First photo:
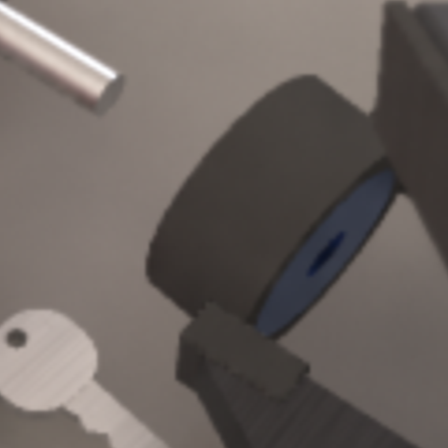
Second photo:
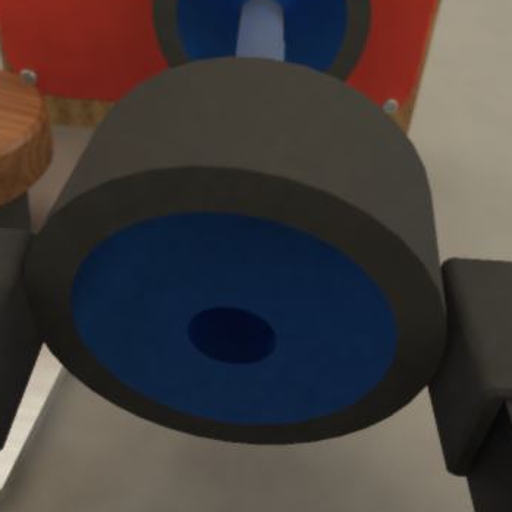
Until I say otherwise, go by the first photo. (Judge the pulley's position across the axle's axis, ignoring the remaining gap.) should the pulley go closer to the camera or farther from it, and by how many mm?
closer to the camera, 3 mm

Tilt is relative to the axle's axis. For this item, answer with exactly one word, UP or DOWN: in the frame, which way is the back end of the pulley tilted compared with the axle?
DOWN

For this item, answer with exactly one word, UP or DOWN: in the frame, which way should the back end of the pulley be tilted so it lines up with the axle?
UP

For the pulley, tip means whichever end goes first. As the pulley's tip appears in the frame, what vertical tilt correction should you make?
Tip tilted down

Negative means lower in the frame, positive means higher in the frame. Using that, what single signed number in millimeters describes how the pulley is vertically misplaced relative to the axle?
-1 mm
